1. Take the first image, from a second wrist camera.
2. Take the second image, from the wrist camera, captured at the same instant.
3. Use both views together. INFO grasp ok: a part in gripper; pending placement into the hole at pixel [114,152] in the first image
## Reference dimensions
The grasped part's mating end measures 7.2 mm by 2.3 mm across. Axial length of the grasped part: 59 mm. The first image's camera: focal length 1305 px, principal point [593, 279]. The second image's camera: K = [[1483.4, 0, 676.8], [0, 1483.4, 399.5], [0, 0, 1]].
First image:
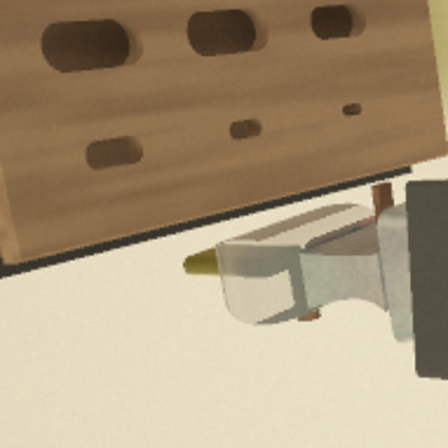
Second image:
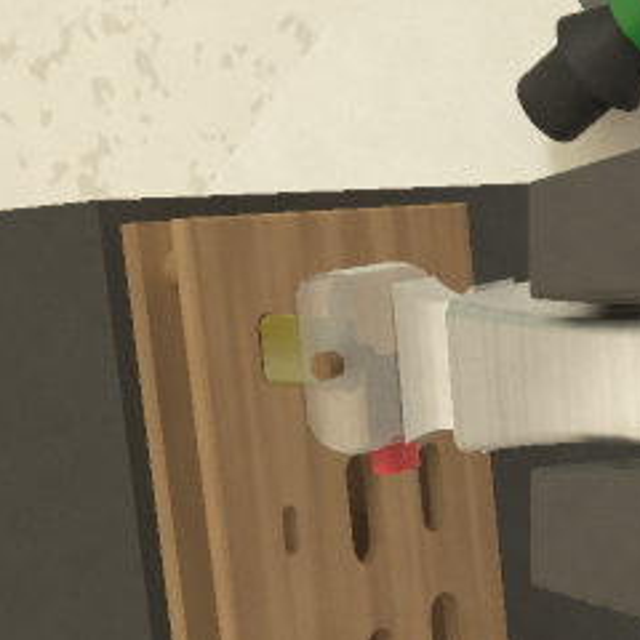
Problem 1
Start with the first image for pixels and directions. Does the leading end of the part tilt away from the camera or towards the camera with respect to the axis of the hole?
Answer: Towards

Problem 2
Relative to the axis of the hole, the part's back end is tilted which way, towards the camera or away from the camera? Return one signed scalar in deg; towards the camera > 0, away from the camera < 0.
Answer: -4

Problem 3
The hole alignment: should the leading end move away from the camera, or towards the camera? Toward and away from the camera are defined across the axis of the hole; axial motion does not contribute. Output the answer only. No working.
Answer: Towards

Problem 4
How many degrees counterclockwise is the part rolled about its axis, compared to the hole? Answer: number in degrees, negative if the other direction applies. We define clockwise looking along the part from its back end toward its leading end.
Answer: 2

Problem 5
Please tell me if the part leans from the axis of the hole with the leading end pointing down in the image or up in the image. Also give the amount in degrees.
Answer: Up, 1°
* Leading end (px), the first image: [205, 259]
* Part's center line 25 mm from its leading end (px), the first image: [389, 262]
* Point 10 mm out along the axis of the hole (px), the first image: [174, 148]
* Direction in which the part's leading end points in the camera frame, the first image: [-0.89, -0.02, 0.46]
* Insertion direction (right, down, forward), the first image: [-0.86, 0.00, 0.52]
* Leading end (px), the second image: [270, 349]
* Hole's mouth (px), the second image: [270, 349]
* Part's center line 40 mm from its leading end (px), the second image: [595, 371]
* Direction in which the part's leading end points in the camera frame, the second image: [-0.85, -0.06, 0.53]
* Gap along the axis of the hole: 13.0 mm
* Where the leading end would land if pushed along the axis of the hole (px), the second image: [181, 352]
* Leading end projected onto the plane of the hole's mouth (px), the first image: [127, 260]

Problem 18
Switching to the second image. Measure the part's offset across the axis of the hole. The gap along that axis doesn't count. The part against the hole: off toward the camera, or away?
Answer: toward the camera

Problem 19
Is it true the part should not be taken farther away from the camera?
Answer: No

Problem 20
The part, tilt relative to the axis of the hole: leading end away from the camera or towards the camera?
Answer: Away
